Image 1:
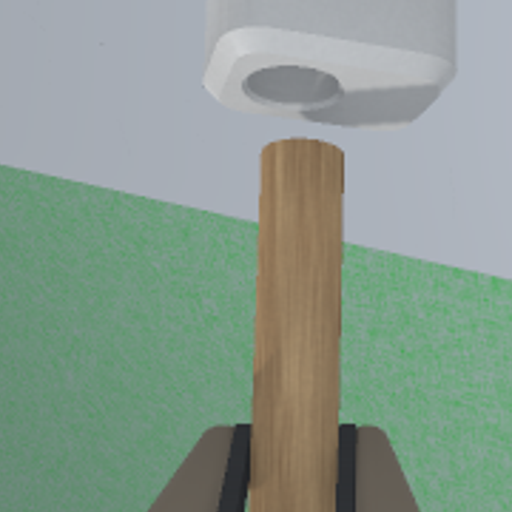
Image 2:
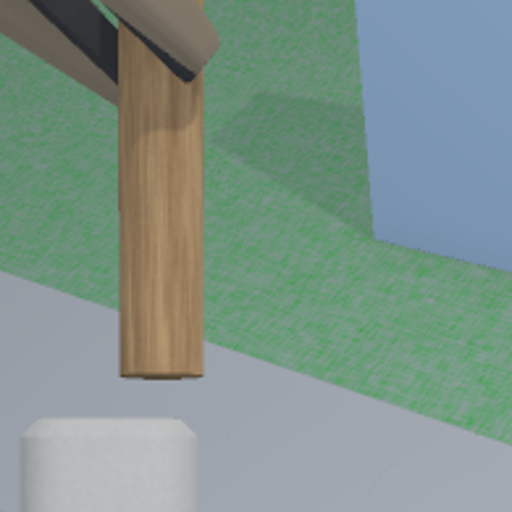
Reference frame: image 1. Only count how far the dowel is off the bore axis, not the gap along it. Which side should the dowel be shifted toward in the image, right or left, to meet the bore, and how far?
Left, 1.5 mm

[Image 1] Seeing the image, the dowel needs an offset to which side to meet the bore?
The left

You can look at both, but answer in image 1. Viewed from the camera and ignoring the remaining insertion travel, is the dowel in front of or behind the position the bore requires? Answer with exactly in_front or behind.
behind

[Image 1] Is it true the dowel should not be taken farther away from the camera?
Yes
